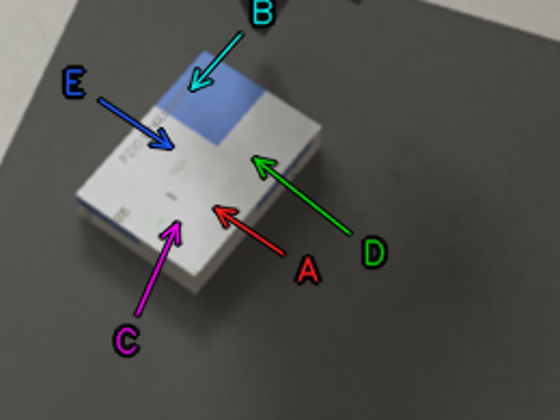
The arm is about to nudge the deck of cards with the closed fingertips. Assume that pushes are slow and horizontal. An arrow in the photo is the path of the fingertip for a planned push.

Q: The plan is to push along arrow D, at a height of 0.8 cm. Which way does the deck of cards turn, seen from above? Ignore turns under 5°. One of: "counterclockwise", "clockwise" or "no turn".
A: counterclockwise
